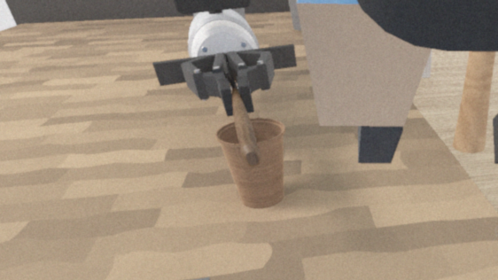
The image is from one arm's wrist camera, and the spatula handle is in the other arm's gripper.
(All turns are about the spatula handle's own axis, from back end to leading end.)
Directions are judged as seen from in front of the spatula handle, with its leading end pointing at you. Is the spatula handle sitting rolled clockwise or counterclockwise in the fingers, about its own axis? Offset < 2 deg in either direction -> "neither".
counterclockwise
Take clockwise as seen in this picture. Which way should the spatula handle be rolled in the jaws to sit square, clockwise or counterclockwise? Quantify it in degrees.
clockwise, 11 deg
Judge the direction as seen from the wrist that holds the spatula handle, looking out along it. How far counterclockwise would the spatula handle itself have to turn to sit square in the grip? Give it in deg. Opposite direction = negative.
11
